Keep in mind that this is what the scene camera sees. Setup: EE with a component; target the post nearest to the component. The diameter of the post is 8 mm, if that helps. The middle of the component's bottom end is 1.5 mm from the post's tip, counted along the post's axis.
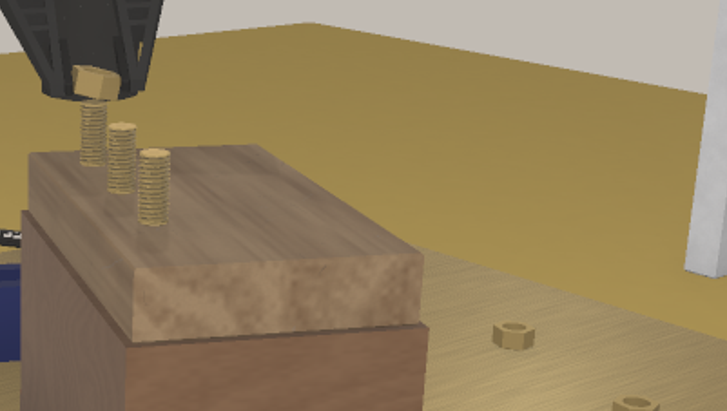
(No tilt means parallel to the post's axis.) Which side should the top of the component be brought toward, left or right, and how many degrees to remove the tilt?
Left, 11°

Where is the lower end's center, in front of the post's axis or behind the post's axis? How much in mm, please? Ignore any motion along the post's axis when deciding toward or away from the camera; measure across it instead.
Hard to tell from this view: somewhere between 5.0 mm in front and 7.0 mm behind. I'd look again from closer, or from another side.

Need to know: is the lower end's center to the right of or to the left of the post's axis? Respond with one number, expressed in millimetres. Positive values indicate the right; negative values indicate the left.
-0.5

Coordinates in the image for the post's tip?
[94, 102]

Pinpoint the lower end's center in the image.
[92, 94]

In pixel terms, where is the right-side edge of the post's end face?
[107, 102]

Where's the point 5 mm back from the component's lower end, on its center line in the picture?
[96, 77]

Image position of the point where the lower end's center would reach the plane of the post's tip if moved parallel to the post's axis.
[92, 99]

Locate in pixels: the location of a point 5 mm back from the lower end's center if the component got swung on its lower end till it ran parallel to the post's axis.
[92, 77]

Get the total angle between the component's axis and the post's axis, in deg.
11°
